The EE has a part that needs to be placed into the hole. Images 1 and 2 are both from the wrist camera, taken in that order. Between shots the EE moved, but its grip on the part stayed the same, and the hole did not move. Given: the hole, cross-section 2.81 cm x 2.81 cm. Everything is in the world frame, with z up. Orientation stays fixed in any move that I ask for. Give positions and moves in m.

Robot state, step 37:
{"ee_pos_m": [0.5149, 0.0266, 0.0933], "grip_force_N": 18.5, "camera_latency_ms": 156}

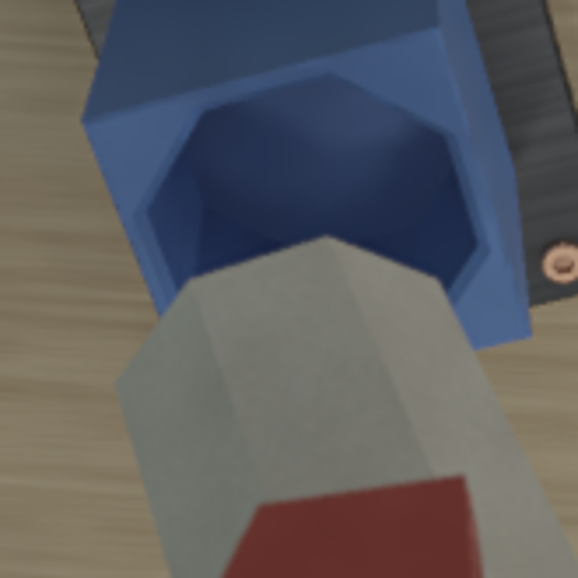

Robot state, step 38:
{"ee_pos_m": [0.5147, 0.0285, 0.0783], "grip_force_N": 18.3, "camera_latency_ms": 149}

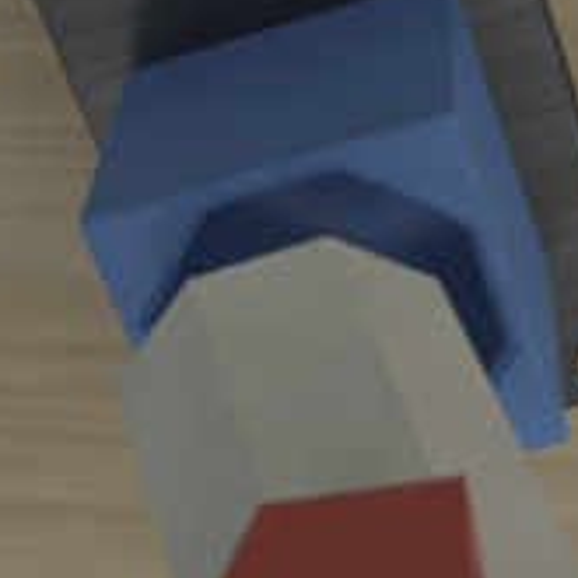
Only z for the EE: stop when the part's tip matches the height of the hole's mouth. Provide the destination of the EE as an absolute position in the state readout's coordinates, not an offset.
[0.5147, 0.0285, 0.0725]

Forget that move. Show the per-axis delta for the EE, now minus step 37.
[-0.0002, 0.0019, -0.0150]

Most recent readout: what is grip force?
18.3 N
